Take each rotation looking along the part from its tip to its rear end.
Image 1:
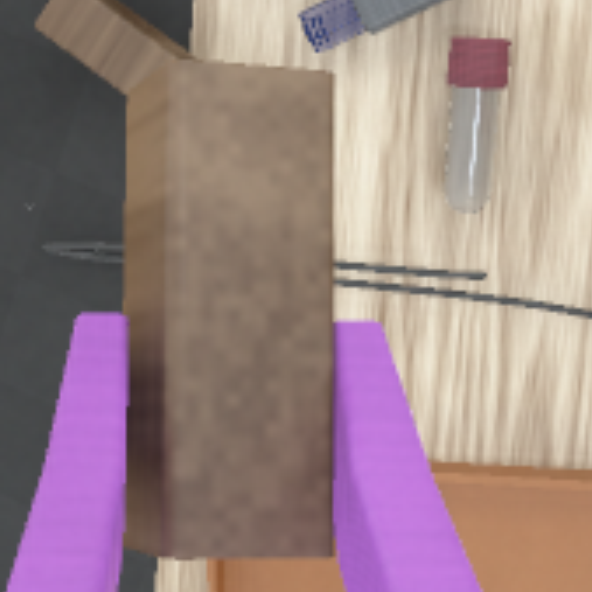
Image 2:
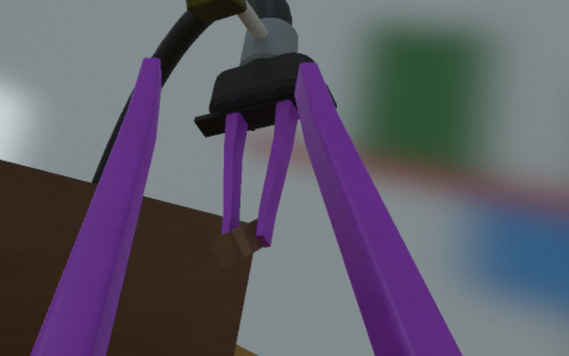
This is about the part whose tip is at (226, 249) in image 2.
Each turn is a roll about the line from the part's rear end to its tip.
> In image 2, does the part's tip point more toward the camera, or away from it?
Toward
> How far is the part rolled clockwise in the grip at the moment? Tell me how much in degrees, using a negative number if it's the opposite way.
-15
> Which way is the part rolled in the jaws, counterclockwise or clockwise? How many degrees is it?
Counterclockwise, 15 degrees
